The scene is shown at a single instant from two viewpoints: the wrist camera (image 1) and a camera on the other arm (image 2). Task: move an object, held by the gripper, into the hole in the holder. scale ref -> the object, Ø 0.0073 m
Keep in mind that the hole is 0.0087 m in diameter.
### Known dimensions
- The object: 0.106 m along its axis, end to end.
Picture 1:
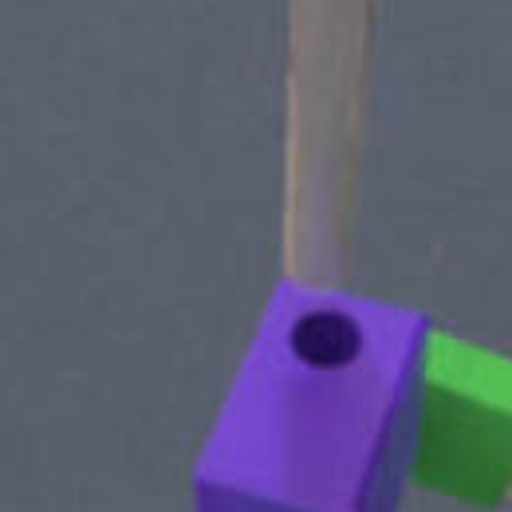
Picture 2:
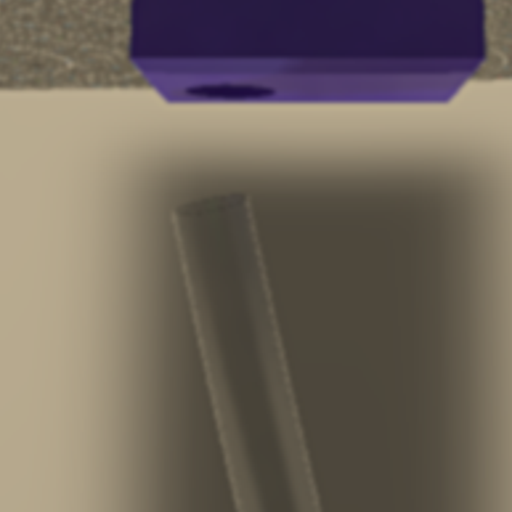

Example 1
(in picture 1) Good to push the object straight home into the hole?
No. Swing the object's tail end 14° farther from the camera, pivoting on its leading end. Shift the object 1 mm right and 2 mm closer to the camera. Then guide it straight in.
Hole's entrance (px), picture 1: (326, 338)
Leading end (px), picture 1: (317, 265)
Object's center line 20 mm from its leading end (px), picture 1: (322, 182)
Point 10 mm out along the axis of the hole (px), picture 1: (328, 286)
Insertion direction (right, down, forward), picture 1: [-0.05, 0.80, 0.60]
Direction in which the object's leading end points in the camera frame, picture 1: [-0.07, 0.64, 0.77]
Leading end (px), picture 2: (210, 205)
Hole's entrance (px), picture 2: (230, 91)
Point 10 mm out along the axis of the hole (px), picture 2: (229, 197)
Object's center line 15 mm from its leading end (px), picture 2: (243, 359)
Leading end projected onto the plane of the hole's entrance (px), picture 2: (211, 95)
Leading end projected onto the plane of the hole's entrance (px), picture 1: (315, 322)
